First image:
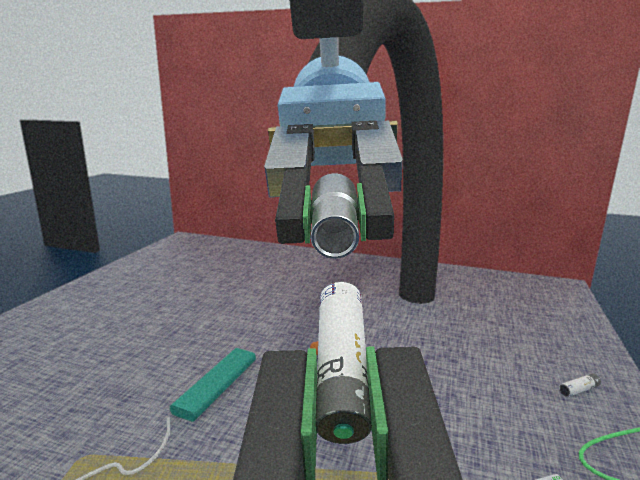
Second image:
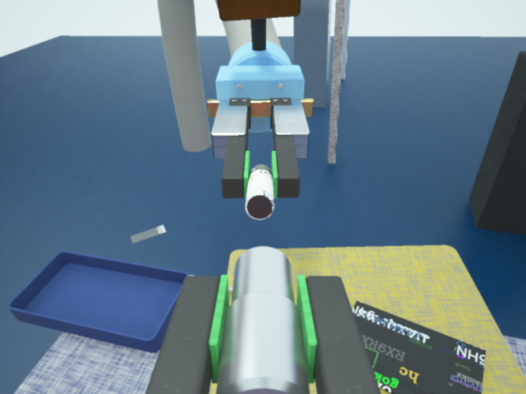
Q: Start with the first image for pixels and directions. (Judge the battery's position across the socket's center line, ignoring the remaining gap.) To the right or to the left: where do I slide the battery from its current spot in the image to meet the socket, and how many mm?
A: To the left, 1.7 mm

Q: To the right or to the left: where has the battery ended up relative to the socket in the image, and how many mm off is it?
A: To the right, 1.7 mm

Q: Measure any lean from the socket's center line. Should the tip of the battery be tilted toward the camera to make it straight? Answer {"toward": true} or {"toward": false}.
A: {"toward": false}

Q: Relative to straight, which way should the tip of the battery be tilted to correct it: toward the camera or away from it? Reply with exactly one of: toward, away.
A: away
